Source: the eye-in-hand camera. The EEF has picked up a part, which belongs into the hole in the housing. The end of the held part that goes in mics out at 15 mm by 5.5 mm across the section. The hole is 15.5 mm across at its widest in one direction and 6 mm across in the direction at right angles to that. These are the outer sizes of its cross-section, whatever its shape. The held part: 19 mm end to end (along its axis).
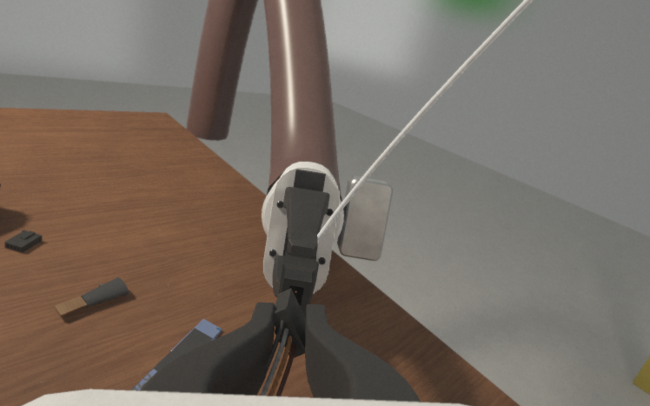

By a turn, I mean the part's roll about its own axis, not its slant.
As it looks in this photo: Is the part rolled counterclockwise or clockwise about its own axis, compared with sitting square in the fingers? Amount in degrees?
counterclockwise, 27°

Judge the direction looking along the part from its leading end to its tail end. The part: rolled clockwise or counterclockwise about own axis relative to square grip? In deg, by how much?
clockwise, 27°

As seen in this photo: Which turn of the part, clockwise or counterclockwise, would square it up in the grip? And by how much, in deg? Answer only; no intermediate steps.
clockwise, 27°
